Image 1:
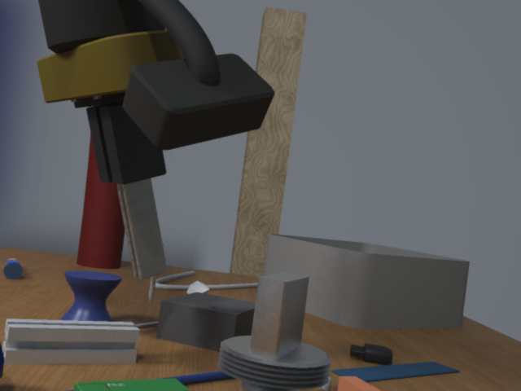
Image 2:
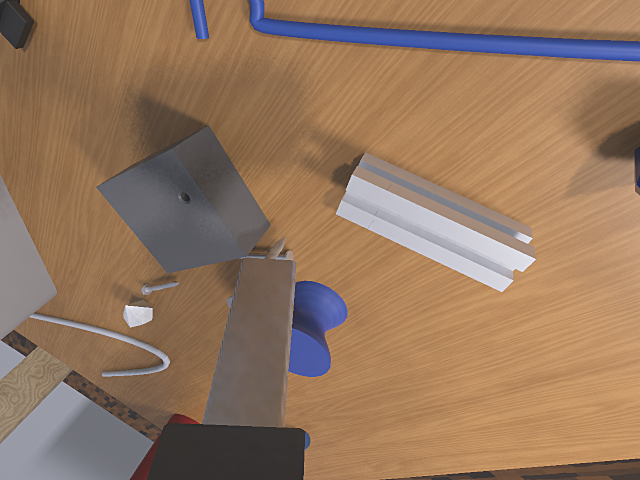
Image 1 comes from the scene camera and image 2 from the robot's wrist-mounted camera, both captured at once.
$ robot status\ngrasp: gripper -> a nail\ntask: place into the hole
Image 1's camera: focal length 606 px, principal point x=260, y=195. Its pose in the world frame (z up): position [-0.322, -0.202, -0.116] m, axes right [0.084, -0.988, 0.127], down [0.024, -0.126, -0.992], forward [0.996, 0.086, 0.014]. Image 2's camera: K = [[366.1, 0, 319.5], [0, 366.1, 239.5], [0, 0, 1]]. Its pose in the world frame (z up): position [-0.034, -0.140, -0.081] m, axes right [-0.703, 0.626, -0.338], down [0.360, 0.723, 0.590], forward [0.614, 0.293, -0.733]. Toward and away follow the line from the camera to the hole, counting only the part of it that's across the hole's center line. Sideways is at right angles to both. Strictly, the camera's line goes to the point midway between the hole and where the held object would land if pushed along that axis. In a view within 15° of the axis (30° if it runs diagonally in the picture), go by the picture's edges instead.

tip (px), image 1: x=150, y=303
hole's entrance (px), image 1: x=215, y=307
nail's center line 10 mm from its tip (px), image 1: x=152, y=288
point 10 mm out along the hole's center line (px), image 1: x=217, y=293
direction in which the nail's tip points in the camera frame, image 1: [-0.12, 0.99, -0.02]
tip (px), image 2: x=285, y=236
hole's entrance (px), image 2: x=184, y=197
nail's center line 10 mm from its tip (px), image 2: x=275, y=251
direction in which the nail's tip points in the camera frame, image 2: [0.34, -0.60, 0.73]
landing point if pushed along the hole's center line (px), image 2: x=287, y=233
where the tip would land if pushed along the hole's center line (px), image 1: x=149, y=307
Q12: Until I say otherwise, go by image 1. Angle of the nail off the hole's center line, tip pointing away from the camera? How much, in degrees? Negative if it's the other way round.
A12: 0
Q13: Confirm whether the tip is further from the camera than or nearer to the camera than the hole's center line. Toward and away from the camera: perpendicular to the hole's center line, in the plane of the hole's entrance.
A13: nearer
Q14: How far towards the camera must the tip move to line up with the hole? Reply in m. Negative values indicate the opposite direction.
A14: -0.0248
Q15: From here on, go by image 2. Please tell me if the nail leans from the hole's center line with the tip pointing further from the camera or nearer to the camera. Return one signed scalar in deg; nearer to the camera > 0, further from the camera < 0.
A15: 0
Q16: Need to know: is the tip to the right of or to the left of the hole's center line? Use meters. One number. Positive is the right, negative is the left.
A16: 0.0426
